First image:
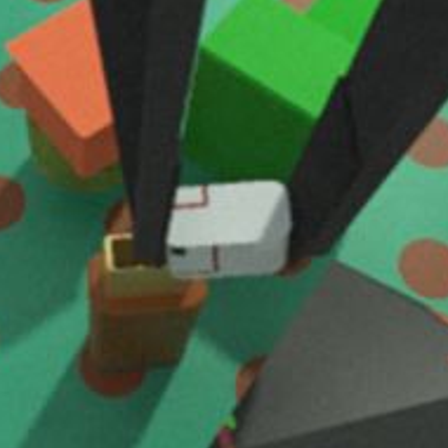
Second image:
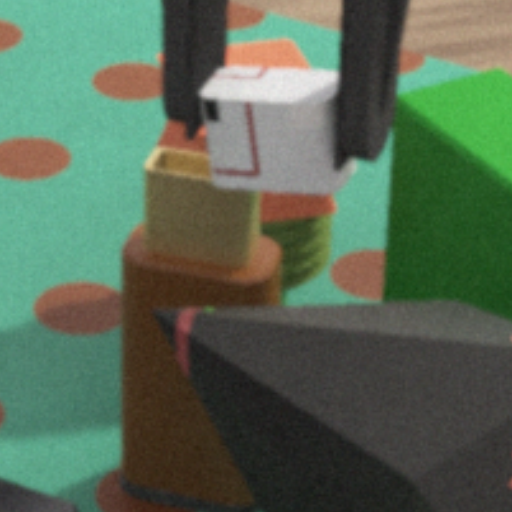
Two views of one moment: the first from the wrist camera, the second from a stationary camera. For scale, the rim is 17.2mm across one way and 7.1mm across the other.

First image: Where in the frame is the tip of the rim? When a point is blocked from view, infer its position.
(151, 250)
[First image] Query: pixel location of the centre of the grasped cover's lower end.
(225, 249)
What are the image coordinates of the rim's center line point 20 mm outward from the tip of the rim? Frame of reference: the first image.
(159, 201)
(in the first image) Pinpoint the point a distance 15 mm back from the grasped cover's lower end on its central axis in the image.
(224, 214)
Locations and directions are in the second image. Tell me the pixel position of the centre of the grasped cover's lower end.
(284, 175)
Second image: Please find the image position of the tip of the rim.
(202, 166)
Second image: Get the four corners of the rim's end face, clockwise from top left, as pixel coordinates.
(156, 146), (263, 164), (250, 186), (142, 168)
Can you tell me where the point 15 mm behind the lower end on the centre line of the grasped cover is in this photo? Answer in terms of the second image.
(272, 86)
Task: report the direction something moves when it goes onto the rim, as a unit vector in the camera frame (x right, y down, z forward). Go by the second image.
[0.02, 0.89, 0.47]
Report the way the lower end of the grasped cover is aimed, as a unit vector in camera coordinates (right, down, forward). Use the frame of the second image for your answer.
[0.16, 0.90, 0.40]
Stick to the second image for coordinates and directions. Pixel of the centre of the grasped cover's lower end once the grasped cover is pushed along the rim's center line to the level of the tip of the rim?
(283, 185)
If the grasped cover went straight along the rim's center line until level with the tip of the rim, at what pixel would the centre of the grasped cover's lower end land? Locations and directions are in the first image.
(223, 253)
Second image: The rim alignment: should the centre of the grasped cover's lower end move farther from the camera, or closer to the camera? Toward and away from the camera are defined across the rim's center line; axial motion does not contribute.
farther
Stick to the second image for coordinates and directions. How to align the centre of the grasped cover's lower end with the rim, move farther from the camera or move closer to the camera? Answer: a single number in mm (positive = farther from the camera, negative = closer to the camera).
5
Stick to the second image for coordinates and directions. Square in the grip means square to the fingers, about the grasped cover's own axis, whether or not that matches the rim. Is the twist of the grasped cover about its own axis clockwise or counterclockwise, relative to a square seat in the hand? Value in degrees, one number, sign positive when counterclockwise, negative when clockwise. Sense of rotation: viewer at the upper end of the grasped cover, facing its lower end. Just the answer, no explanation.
0
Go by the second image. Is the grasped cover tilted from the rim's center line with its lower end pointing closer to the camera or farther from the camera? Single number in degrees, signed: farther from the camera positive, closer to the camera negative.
-3
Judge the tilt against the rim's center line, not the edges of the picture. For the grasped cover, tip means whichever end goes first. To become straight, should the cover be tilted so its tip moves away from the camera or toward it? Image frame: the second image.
It should be tilted so its tip moves away from the camera.
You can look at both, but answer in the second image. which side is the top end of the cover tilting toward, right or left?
left
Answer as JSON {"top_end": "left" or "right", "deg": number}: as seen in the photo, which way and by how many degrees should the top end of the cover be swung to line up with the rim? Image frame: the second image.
{"top_end": "right", "deg": 9}
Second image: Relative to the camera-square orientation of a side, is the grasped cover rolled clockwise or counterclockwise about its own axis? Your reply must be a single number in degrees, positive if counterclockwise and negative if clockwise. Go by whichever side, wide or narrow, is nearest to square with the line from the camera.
-23
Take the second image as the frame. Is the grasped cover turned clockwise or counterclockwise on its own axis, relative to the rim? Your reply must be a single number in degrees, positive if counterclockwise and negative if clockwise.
-4
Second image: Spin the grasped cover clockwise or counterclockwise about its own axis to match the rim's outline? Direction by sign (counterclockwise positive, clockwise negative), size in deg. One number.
4
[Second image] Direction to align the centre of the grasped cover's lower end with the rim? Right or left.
left
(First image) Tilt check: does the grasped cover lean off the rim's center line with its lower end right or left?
right
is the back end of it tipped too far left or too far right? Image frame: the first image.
left
